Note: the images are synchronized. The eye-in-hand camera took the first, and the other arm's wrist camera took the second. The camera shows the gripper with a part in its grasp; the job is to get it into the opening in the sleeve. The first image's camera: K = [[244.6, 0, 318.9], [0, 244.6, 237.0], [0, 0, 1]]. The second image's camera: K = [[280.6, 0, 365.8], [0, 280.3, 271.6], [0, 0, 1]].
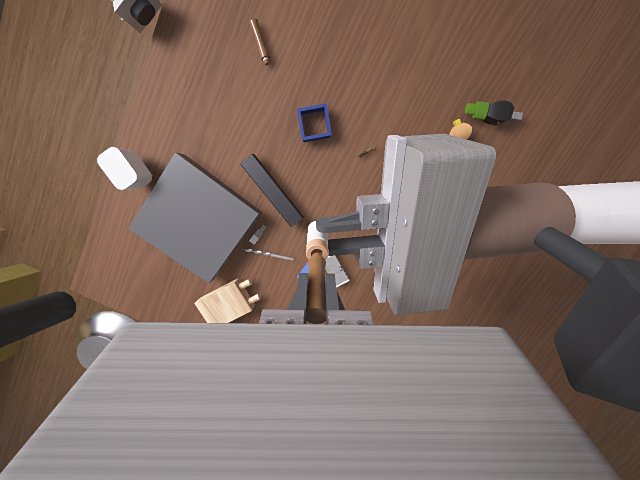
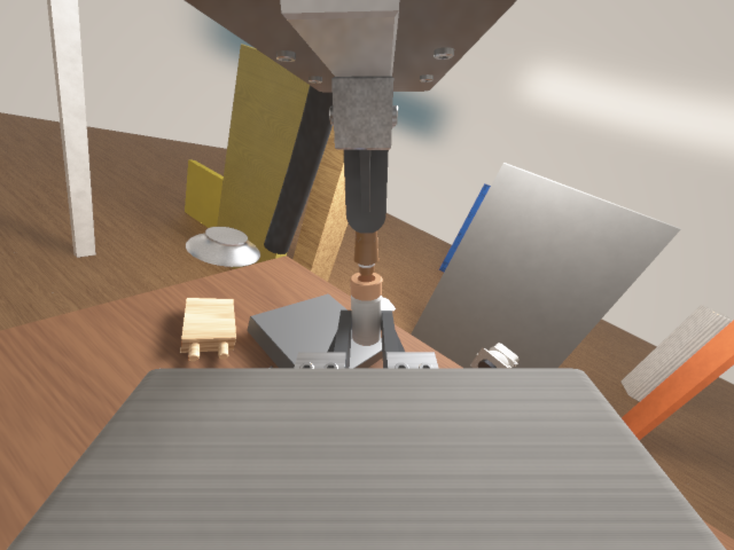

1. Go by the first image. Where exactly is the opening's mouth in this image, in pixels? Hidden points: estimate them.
(317, 254)
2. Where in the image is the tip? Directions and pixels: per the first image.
(317, 256)
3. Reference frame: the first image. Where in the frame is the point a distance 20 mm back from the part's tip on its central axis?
(316, 278)
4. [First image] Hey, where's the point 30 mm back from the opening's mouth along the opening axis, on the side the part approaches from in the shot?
(316, 288)
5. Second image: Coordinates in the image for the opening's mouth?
(366, 278)
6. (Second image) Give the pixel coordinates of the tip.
(366, 273)
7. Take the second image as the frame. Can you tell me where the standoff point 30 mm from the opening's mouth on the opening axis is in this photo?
(366, 207)
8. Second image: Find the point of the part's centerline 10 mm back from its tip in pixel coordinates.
(366, 251)
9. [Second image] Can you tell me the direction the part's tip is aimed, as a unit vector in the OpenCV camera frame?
[0.00, 0.90, 0.44]
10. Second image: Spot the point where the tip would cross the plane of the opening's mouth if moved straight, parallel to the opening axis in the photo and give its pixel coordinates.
(366, 278)
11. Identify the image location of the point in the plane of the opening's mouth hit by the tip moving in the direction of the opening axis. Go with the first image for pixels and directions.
(317, 254)
